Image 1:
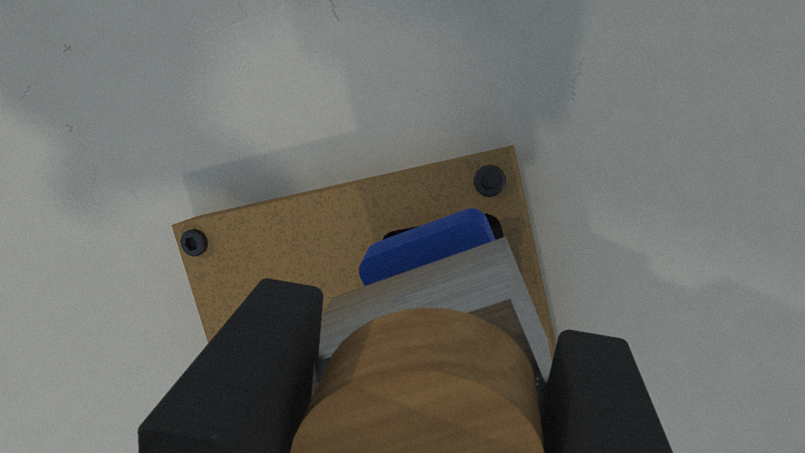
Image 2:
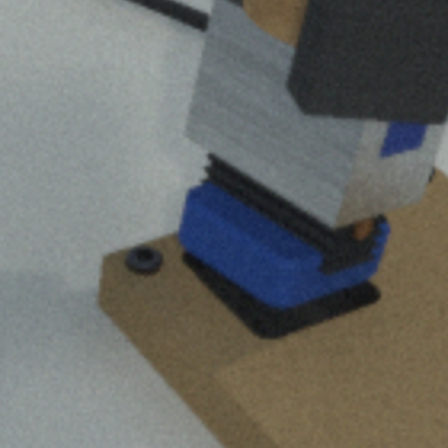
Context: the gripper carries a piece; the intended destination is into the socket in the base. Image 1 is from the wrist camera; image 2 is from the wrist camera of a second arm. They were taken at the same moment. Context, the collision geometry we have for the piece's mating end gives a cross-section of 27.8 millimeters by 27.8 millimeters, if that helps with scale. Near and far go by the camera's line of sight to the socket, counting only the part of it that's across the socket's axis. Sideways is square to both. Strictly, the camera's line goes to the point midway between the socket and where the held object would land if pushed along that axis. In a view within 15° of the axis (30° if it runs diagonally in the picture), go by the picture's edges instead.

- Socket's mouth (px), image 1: (450, 282)
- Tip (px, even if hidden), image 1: (444, 279)
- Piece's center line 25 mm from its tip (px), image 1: (435, 337)
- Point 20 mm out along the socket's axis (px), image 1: (432, 313)
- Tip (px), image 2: (275, 258)
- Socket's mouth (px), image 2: (280, 275)
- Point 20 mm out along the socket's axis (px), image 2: (301, 183)
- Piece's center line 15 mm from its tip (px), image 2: (296, 182)
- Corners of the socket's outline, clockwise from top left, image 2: (173, 253), (296, 213), (389, 298), (262, 344)
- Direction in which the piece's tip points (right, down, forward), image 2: [-0.14, 0.75, 0.65]
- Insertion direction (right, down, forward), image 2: [-0.05, 0.65, 0.76]
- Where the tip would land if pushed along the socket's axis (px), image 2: (270, 278)
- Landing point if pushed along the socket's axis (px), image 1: (448, 273)
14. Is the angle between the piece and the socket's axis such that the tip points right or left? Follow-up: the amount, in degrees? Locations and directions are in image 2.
3 deg left
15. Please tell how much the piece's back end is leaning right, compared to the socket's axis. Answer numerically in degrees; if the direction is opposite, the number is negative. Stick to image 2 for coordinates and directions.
3
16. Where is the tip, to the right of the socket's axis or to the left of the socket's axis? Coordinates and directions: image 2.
Left
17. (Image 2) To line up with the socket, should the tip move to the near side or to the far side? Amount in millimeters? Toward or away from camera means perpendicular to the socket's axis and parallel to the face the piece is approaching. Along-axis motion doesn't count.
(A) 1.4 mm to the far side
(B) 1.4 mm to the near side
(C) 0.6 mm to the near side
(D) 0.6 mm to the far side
A
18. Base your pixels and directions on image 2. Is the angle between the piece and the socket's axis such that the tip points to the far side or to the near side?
Near side
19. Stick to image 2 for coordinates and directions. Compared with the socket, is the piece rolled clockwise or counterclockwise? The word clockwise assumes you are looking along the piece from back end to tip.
Counterclockwise
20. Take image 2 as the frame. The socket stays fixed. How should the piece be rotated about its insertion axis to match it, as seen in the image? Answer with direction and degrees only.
clockwise 8 degrees
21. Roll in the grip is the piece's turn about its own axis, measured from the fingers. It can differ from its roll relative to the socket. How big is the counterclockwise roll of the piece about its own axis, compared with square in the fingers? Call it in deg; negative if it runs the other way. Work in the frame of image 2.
31
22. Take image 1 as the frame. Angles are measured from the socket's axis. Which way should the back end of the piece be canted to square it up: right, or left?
It should be canted left.
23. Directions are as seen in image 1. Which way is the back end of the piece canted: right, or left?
It's canted right.
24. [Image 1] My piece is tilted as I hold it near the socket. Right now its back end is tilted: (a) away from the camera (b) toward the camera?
a
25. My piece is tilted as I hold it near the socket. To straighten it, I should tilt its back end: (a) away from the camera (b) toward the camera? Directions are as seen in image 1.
b
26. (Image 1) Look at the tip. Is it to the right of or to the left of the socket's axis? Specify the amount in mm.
1.4 mm left
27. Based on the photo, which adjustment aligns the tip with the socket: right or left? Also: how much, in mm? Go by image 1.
1.4 mm right
